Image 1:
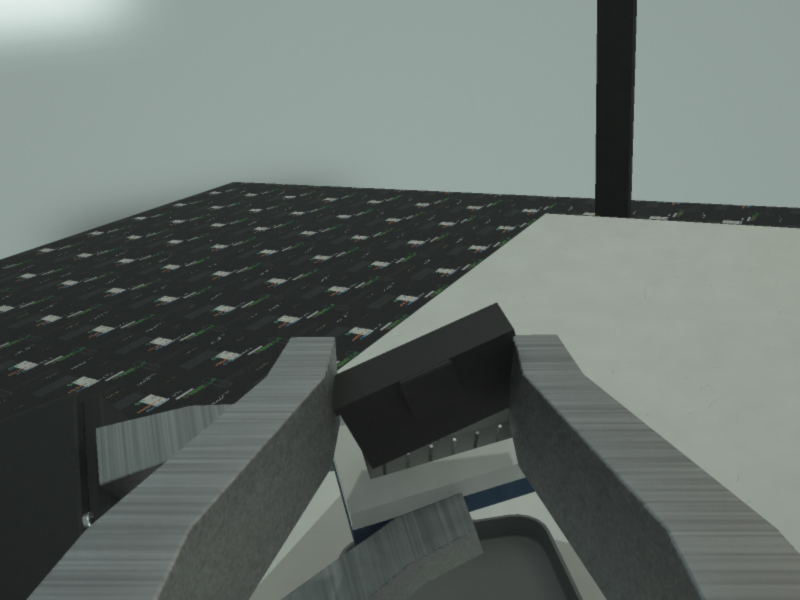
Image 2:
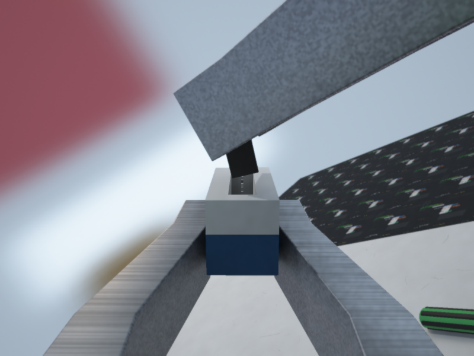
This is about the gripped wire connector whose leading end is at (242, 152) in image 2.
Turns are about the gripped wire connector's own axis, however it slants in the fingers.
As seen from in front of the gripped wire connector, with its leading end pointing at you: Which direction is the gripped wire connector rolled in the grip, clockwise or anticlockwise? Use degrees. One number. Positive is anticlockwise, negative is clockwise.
-18.6

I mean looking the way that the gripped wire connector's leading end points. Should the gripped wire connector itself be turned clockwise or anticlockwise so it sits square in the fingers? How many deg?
18.6 degrees clockwise

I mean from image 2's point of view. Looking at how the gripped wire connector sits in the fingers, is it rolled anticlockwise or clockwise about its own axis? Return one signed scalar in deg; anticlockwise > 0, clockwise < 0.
+18.6

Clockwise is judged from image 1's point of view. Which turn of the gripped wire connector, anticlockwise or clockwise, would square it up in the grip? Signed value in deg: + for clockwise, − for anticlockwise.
+18.6
